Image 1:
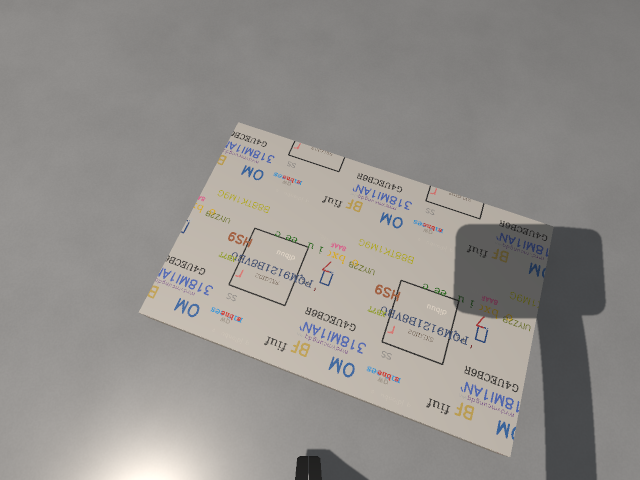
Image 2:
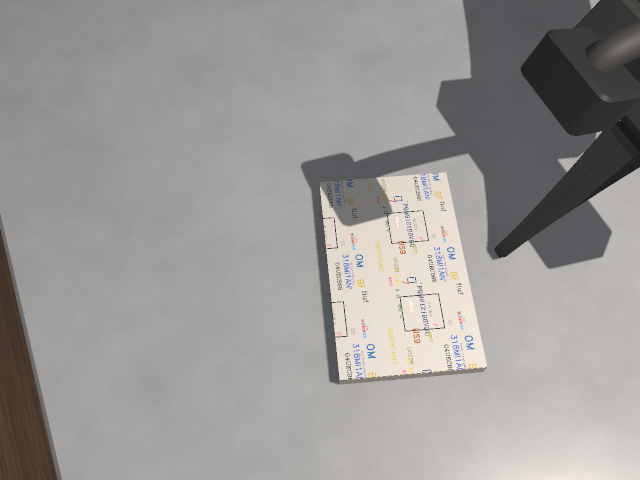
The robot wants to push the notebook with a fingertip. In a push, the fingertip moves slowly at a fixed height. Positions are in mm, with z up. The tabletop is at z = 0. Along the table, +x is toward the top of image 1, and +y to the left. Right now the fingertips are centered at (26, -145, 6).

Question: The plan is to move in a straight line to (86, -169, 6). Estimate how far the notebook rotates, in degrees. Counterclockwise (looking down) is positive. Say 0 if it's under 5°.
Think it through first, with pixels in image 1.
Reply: The push goes from (308, 461) to (367, 300).
In image 1, it goes mostly up.
The center of mass is at (354, 271).
The push's line passes right of the center of mass.
Pushing up, right of the center of mass, turns it counterclockwise.
Answer: 11

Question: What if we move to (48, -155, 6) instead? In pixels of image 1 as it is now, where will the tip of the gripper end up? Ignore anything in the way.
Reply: (335, 398)
